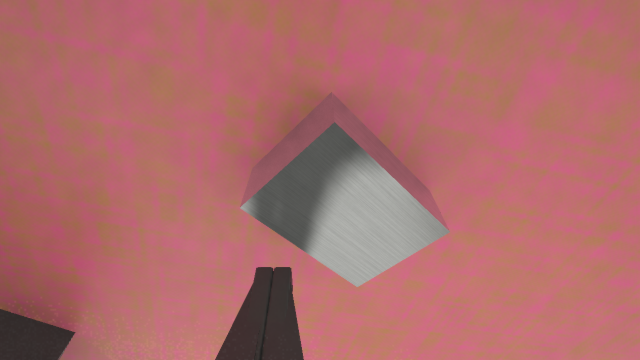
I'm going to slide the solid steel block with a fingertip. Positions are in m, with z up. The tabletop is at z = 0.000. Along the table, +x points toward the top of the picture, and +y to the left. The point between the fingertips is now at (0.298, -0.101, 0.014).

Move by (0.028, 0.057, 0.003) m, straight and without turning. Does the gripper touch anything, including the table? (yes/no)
no

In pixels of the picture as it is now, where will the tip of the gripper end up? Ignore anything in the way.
(65, 220)
